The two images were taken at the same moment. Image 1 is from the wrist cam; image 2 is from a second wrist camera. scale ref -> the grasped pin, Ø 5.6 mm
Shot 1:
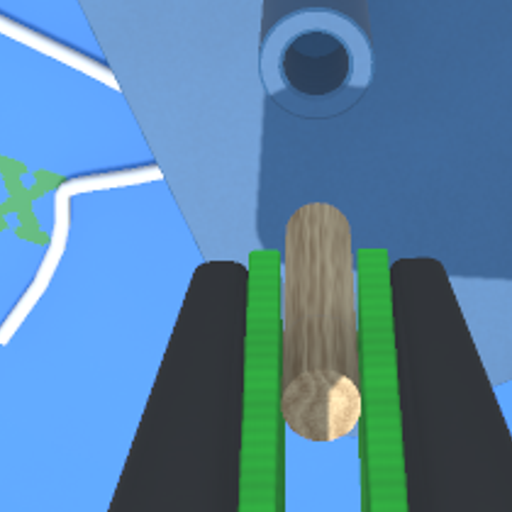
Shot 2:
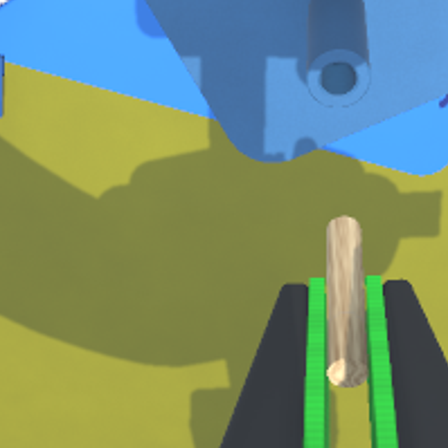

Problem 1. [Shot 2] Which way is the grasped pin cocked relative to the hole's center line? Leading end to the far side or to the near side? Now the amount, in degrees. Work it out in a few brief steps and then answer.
If it were straight, the grasped pin would be seen about 35° from end-on
It's seen about 35° from end-on
Its back end leans 35 - 35 = 0°
Answer: 0 deg
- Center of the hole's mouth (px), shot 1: (316, 65)
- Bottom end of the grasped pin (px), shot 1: (318, 233)
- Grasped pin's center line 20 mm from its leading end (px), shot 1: (319, 325)
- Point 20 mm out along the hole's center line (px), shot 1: (317, 117)
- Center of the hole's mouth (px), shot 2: (338, 80)
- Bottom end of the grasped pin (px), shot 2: (343, 230)
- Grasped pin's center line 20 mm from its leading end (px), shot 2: (346, 308)
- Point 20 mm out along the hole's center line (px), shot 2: (339, 128)
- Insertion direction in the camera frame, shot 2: [0.08, -0.65, 0.75]
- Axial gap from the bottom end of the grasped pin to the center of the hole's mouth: 53.6 mm
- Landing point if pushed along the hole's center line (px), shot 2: (339, 79)
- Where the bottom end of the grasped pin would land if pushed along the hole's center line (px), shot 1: (315, 65)
